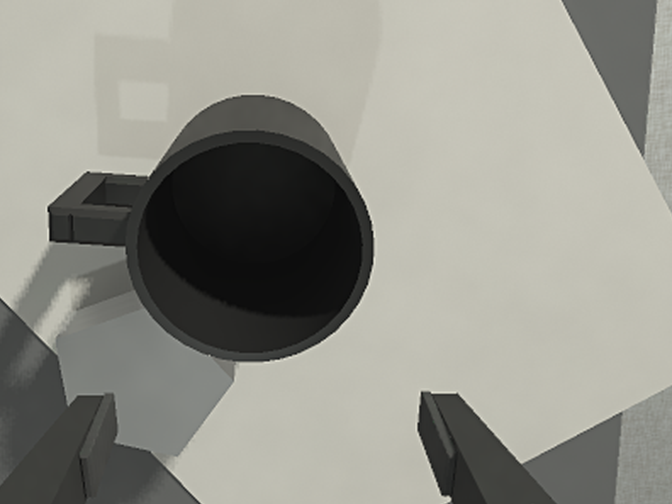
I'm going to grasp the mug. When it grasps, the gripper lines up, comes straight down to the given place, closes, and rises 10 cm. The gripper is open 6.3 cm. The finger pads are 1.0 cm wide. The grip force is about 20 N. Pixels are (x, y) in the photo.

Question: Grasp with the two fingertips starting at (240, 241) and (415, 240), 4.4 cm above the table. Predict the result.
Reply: It's held firmly, and lifts cleanly.
